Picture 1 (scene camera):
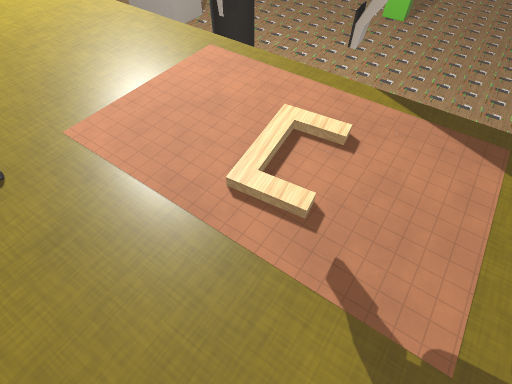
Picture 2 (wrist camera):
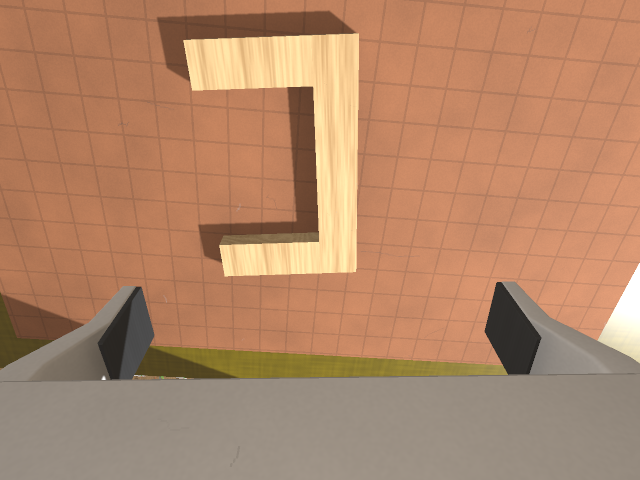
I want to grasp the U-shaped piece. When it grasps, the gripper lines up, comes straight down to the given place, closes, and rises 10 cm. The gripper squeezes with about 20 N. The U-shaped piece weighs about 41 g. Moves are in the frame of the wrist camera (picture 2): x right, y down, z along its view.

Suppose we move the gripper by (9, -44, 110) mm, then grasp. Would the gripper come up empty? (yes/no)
no

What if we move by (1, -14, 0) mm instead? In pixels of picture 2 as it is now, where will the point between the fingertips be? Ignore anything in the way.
(324, 262)

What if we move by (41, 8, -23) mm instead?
(490, 360)
